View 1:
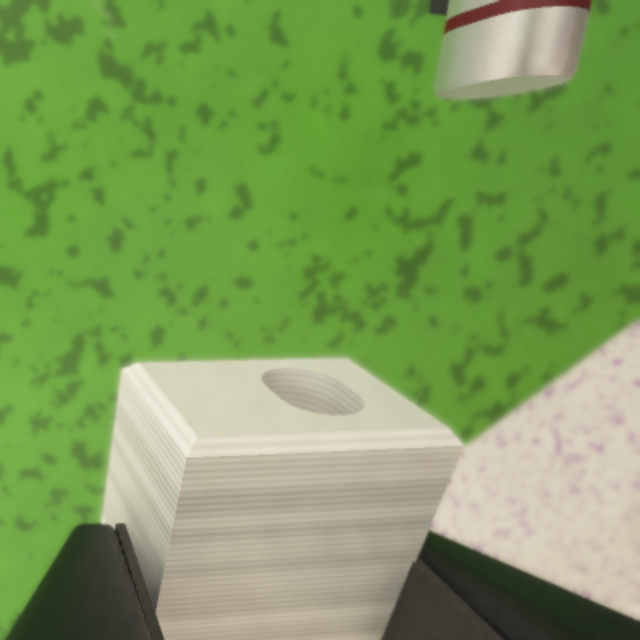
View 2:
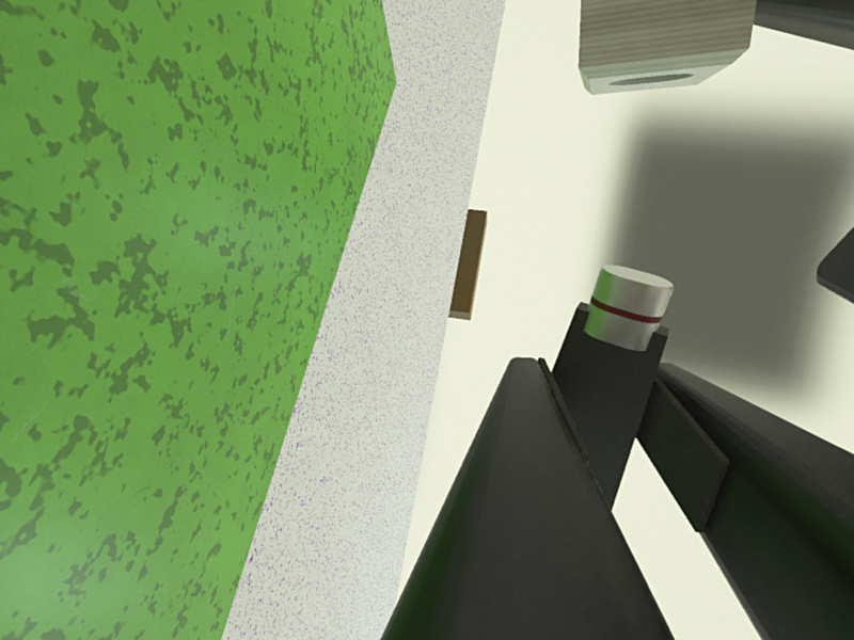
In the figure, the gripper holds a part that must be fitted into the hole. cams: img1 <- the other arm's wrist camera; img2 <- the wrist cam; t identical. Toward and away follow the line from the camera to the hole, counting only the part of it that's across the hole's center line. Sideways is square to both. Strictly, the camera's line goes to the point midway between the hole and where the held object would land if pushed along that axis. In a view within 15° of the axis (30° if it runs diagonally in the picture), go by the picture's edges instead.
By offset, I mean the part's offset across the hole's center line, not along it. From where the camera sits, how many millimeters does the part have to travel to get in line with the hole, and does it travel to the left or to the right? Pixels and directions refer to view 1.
7.1 mm, to the left
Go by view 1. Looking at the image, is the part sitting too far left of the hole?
No
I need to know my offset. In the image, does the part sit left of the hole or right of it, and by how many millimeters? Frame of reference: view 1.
Right of it, 7.1 mm
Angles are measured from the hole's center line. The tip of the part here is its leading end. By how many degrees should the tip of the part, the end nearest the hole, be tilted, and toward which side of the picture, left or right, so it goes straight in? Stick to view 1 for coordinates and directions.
8° to the left
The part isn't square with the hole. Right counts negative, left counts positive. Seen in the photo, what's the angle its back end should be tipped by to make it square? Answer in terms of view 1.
-8°
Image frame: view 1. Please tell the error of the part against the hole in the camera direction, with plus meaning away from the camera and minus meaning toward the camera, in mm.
+5.6 mm
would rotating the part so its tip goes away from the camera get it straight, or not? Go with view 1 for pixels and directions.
yes
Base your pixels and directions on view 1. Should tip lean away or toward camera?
away
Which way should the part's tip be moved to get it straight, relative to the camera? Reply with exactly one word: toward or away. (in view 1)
away
